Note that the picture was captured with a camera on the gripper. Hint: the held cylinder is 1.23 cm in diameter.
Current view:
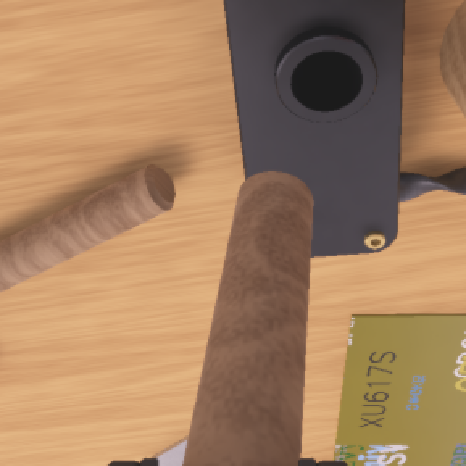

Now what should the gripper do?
Swing the held cylinder's rear end 7 deg right, pivoting on its leading end. Shift the held cylinder 11.3 mm right and 5.7 mm toward the camera. Then slide it straight in.
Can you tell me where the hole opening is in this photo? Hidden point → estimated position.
(326, 82)
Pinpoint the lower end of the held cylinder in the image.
(276, 194)
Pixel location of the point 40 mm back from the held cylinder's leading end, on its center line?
(244, 448)
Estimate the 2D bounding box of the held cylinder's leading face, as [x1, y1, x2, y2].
[248, 172, 304, 215]
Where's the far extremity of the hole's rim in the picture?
(329, 111)
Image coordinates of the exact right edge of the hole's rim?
(362, 77)
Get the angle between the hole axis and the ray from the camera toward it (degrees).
33 deg
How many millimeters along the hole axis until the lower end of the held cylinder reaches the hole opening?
22.7 mm
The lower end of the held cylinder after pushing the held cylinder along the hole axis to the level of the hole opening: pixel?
(271, 113)
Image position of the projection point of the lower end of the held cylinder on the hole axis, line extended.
(342, 159)
